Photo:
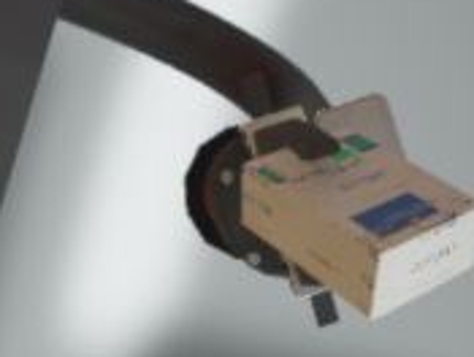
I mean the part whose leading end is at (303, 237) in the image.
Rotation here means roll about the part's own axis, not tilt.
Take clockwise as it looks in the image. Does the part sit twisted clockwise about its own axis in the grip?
yes
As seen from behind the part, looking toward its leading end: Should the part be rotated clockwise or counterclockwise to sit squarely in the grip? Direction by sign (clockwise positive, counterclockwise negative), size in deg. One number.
32
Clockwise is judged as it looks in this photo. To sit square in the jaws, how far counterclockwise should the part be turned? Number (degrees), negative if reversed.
32
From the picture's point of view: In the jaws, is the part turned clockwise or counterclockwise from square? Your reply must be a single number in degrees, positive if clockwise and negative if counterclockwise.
32
